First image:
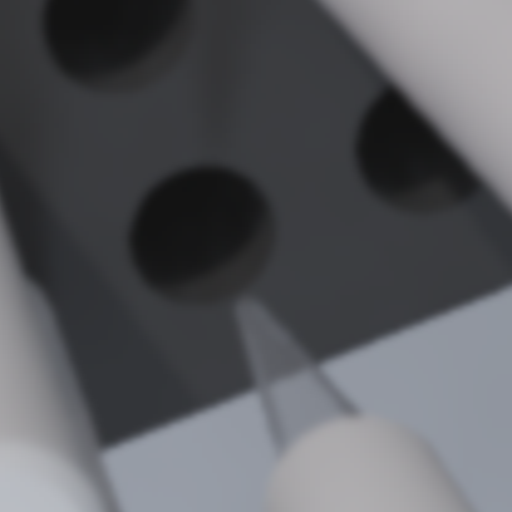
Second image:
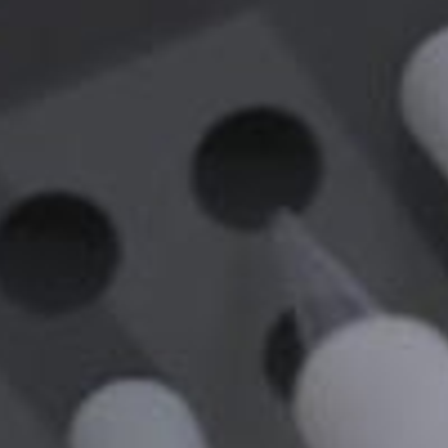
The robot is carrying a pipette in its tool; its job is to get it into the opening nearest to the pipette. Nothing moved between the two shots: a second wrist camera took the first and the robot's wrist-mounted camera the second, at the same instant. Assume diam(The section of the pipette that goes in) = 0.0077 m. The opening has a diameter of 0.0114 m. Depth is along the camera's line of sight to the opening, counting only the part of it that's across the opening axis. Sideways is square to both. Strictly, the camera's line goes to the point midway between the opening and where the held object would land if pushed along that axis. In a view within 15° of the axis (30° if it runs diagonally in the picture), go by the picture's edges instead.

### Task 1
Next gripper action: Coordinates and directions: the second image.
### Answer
It's lined up and straight, so guide it straight in.
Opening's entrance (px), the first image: [202, 236]
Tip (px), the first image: [247, 307]
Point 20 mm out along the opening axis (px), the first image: [251, 324]
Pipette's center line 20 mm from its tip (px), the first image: [304, 409]
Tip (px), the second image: [279, 219]
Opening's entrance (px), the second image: [256, 170]
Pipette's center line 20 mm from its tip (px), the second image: [332, 311]
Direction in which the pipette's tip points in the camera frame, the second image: [-0.03, -0.40, 0.92]
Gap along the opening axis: 14.5 mm
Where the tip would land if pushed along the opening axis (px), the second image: [247, 162]
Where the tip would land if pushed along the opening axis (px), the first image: [212, 244]
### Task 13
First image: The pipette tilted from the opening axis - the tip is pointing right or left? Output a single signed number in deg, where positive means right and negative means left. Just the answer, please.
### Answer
0.0
